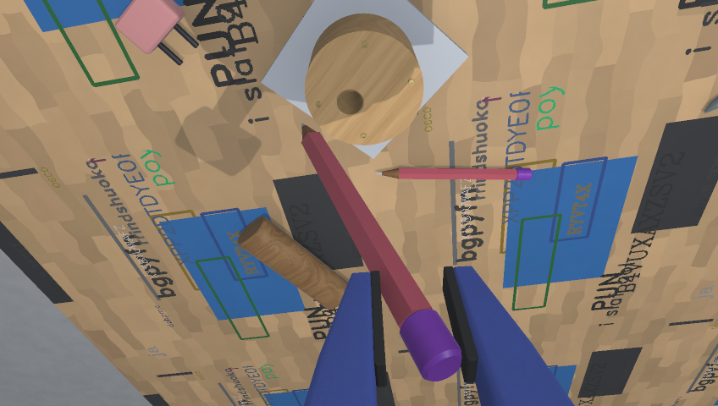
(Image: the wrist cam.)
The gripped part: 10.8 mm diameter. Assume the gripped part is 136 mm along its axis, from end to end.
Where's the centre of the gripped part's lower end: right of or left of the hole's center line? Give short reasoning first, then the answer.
Leading end at x=302, y=124, hole at x=349, y=103
Gap along the axis ≈ 75.2 mm
Pushed straight in, it lands at x=314, y=69
Its miss has a component of 38.6 px left
Scale that way ≈ 1.57 px/mm
Offset = 38.6 / 1.57 = 24.6 mm
Answer: Left

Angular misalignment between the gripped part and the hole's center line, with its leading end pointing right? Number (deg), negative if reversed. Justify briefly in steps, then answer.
Leading end at x=302, y=124
50 mm back along its center line: x=332, y=176
If it were straight, that would be at x=289, y=183
The difference has a component of 42.6 px right
At about 2.63 px/mm, that's 42.6 / 2.63 = 16.2 mm
Its rear end leans asin(16.2 / 50) = 19° that way, so its leading end points left
Answer: -19

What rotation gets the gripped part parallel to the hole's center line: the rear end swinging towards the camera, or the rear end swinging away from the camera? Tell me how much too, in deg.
Away, 5°

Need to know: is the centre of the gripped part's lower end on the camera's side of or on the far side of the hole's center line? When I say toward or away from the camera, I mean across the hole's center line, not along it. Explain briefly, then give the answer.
Leading end at x=302, y=124, hole at x=349, y=103
Gap along the axis ≈ 75.2 mm
Pushed straight in, it lands at x=314, y=69
Its miss has a component of 29.0 px towards the camera
Scale that way ≈ 1.5 px/mm
Offset = 29.0 / 1.5 = 19.3 mm
Answer: Camera's side

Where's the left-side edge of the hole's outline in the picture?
x=336, y=101

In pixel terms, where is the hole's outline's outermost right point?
x=362, y=105
